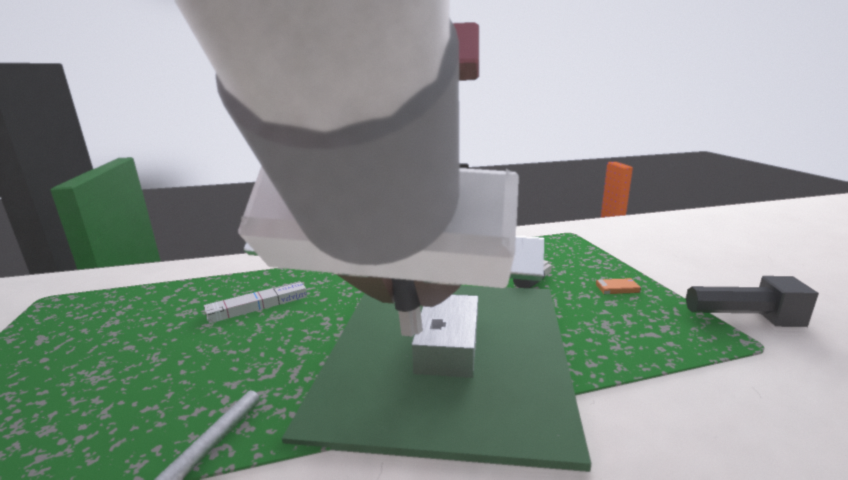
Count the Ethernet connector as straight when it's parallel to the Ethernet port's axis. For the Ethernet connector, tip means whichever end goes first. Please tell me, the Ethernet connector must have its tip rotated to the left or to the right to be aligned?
To the left.
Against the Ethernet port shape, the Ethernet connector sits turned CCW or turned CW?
CW
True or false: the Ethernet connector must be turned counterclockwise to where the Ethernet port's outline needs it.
True
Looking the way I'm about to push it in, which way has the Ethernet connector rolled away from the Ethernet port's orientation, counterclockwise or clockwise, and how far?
Clockwise, 22°.
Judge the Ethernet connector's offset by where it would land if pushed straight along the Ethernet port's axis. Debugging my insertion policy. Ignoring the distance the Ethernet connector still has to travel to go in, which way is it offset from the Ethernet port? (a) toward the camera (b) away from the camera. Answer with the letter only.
a
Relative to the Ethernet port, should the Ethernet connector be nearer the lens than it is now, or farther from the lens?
Farther
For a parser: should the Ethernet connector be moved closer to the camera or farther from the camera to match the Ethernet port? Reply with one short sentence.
It should be moved farther from the camera.
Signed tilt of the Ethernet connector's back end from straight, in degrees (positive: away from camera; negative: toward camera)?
+8°
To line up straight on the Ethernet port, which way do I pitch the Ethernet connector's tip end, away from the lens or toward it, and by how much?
Away from the lens, 8°
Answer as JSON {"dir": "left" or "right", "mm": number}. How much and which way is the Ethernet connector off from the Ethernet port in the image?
{"dir": "left", "mm": 14.0}
